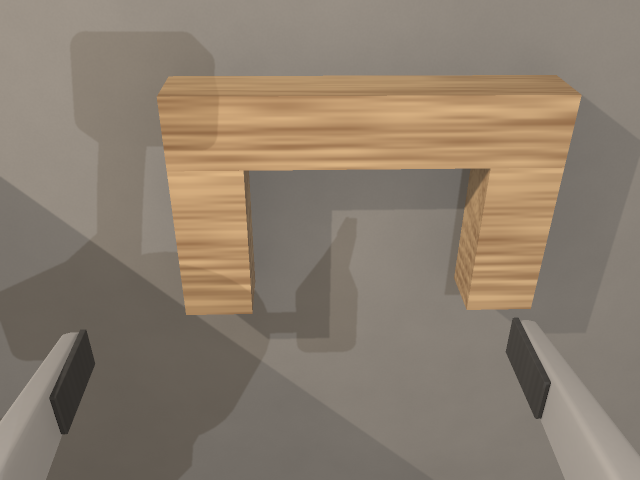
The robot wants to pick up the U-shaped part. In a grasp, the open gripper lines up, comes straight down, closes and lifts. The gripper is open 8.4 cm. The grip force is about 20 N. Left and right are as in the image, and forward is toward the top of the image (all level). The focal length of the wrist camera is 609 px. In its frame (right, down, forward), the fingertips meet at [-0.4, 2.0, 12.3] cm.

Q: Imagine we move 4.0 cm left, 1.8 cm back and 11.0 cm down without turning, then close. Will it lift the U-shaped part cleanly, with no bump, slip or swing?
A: Yes

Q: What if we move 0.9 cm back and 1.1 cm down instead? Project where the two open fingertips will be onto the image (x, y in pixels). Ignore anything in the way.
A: [112, 344] and [488, 333]

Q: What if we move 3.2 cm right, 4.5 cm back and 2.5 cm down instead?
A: [266, 407] and [568, 398]
